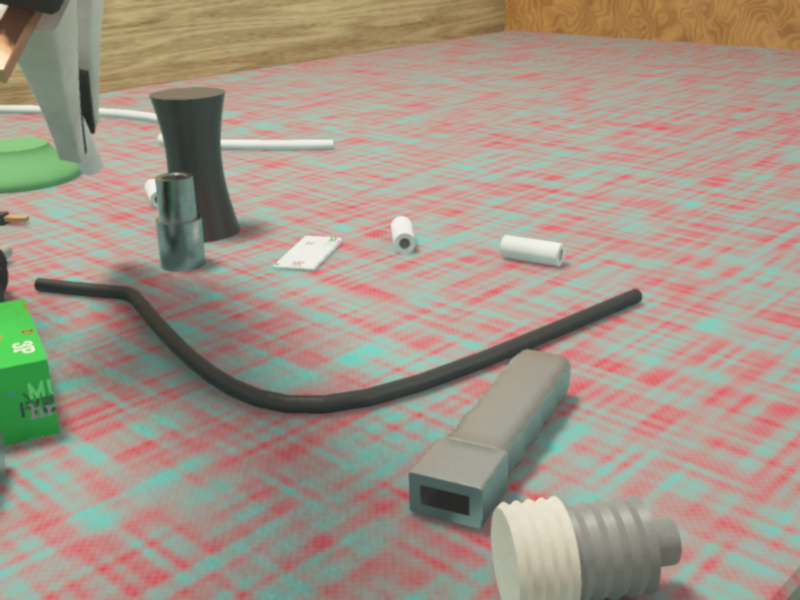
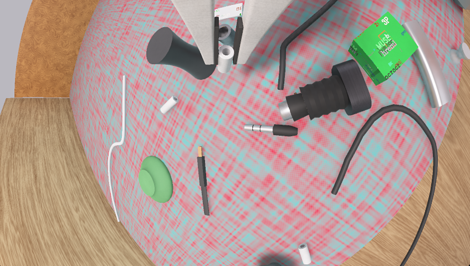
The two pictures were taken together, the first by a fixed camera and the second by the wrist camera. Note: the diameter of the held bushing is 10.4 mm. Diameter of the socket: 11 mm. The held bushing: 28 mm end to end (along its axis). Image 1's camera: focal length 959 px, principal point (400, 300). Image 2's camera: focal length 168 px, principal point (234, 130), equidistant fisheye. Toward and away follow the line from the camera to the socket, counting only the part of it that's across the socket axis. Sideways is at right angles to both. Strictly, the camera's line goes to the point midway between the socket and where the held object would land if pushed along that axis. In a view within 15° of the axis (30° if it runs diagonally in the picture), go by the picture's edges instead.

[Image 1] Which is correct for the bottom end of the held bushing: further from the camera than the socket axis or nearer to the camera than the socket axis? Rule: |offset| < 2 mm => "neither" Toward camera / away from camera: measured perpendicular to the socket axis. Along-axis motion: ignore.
Further

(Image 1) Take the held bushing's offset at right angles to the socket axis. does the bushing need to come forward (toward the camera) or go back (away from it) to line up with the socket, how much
forward, 12.3 mm

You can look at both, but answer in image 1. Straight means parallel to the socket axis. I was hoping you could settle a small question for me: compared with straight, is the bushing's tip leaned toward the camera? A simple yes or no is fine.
No

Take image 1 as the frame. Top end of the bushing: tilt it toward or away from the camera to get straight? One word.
away
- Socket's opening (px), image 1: (173, 176)
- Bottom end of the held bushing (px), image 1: (91, 167)
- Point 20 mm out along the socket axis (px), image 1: (168, 132)
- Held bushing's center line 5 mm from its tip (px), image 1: (88, 159)
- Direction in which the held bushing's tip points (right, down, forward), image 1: [0.05, 0.60, 0.80]
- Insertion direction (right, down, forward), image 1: [0.02, 0.93, 0.37]
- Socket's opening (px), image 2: (222, 31)
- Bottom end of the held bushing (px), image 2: (224, 67)
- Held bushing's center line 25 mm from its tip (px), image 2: (225, 53)
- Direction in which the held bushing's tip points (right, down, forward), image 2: [-0.11, 0.00, 0.99]
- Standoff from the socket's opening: 0.0048 m
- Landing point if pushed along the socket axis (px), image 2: (226, 68)
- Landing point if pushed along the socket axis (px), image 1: (93, 177)
